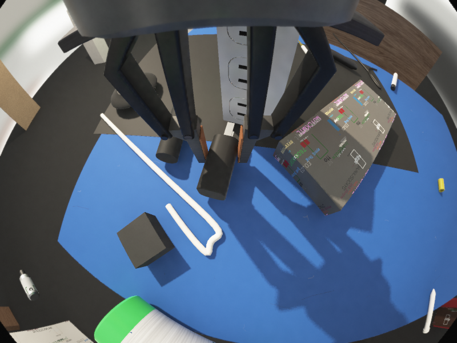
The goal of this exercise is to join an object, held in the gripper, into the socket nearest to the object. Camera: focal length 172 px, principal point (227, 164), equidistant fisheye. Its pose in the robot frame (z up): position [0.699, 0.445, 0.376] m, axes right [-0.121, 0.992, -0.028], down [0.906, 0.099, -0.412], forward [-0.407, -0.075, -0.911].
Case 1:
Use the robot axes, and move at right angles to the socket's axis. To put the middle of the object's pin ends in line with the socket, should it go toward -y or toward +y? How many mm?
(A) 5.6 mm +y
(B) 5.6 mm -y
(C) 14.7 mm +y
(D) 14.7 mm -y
A

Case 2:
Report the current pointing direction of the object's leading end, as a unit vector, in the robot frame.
[-0.99, 0.13, 0.00]

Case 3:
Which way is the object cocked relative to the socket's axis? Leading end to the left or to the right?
left

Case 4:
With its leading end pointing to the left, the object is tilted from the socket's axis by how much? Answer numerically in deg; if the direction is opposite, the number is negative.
+5

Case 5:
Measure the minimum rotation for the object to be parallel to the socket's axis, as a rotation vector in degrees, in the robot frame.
[0, 0, -5]

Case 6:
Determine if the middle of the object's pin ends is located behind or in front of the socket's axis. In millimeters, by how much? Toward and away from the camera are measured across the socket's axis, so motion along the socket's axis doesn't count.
behind, 12.6 mm

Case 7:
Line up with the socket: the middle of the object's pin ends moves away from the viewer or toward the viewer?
toward

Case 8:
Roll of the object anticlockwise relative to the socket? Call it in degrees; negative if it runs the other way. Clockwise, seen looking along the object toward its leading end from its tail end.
-2

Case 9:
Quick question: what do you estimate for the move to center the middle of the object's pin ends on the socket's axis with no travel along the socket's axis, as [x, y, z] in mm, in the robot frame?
[1.2, 5.6, 11.6]

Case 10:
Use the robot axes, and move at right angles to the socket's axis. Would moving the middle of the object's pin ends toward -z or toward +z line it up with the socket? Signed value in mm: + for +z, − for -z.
+11.6
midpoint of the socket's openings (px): (241, 109)
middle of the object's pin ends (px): (231, 127)
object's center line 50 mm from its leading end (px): (216, 177)
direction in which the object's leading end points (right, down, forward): [0.24, -0.89, 0.39]
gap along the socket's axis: 13.4 mm
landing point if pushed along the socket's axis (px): (235, 116)
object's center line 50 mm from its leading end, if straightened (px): (210, 175)
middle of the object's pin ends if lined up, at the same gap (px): (237, 120)
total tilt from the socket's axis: 5°
